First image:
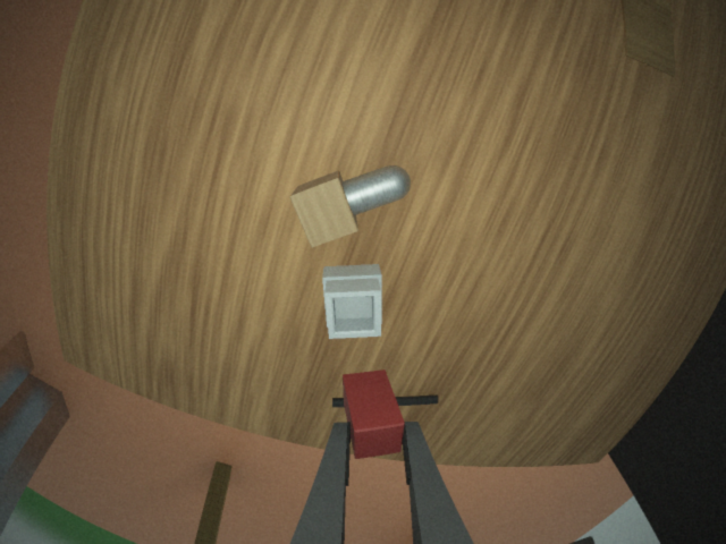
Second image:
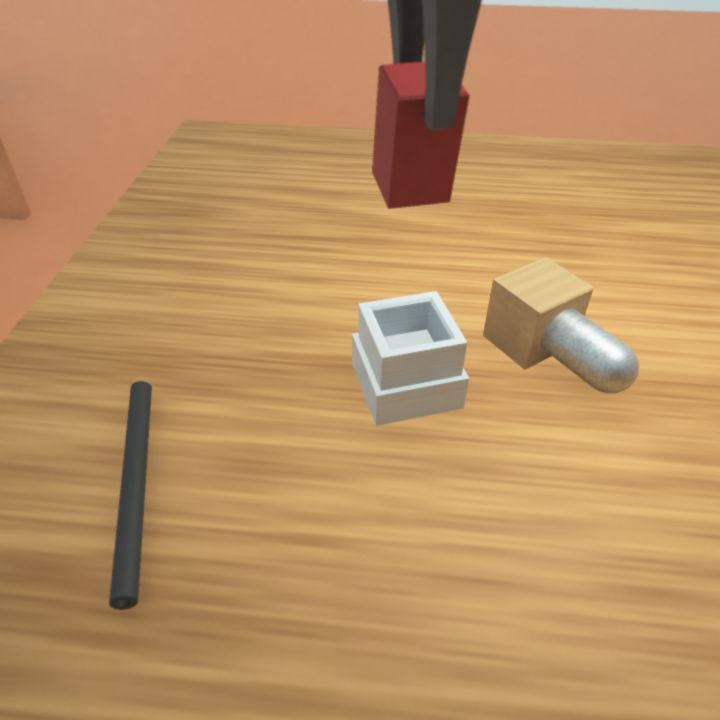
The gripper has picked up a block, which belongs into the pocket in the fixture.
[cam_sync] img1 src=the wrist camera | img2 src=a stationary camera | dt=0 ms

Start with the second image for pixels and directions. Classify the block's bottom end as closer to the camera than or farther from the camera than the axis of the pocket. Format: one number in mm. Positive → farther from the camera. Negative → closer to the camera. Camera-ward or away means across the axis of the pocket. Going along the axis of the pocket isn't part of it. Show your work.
The second image: tip at (409,188), pocket at (410,322)
The first image: tip at (363,386), pocket at (354,315)
Let g be the gap along the axis, d the offset away from the second image's camera, and s the offset to the right in the second image
s ≈ -3.4 mm
In the second image it looks 38.9 mm out along the axis: 0.78 g + 0.63 d + 0.01 s = 38.9
In the first image it looks 2.2 mm across the axis (right is positive): -0.93 d + 0.37 s = 2.2
Solving: g = 52.9 mm, d = -3.7 mm
So: -3.7

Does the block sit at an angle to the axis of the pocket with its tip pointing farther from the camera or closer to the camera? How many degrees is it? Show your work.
If it were straight, the block would be seen about 63° from end-on
It's seen about 56° from end-on
Its tail end leans 63 - 56 = 7° closer to the camera, so its tip points farther from the camera
So: 7° farther

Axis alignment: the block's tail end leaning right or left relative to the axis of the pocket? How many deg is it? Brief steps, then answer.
Tip at (409,188)
30 mm back along its center line: (422,87)
If it were straight, that would be at (416,81)
The difference has a component of 5.9 px right
At about 3.9 px/mm, that's 5.9 / 3.9 = 1.5 mm
Its tail end leans asin(1.5 / 30) = 3° that way, so its tip points left
So: 3° right

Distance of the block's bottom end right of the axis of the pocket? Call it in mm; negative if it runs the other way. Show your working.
Tip at (409,188), pocket at (410,322)
Gap along the axis ≈ 53.2 mm
Pushed straight in, it lands at (400,328)
Its miss has a component of 9.6 px left
Scale that way ≈ 2.84 px/mm
Offset = 9.6 / 2.84 = 3.4 mm
So: -3.4
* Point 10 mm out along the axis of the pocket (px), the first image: (354,325)
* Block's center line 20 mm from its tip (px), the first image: (372,419)
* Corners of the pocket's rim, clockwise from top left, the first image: (332,299), (373,297), (374,330), (335,332)
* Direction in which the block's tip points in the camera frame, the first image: [-0.18, -0.40, 0.90]
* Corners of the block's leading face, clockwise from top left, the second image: (374,174), (429,169), (447,202), (389,209)
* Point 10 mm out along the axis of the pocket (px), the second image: (412,299)
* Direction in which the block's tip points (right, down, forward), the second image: [-0.04, 0.65, 0.76]
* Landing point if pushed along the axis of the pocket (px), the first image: (358,322)
